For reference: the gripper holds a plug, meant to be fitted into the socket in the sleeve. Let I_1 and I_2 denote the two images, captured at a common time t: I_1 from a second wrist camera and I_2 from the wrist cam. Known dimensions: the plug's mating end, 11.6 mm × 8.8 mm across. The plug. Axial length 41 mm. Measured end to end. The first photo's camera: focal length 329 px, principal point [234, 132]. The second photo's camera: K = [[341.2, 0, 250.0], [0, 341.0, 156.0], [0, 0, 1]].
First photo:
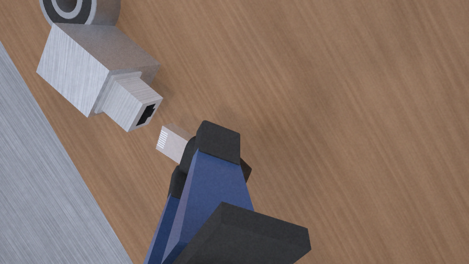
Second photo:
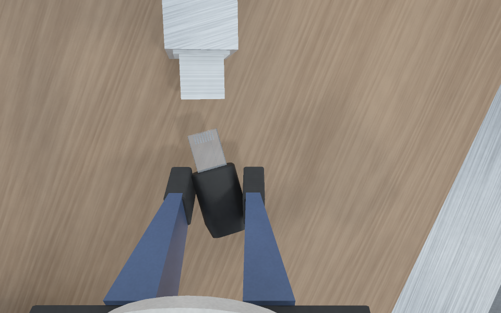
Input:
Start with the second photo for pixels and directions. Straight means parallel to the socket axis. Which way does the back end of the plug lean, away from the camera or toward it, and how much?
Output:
Toward the camera, 6 degrees.

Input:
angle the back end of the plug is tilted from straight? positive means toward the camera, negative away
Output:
+6°

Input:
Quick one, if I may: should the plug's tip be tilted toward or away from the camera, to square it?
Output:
Toward

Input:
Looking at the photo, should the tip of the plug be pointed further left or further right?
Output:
It should be pointed further right.

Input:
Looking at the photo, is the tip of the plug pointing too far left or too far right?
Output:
It's pointing too far left.

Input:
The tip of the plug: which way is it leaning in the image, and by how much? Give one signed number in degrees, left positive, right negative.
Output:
14°

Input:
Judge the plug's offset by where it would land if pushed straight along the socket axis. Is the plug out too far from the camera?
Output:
No
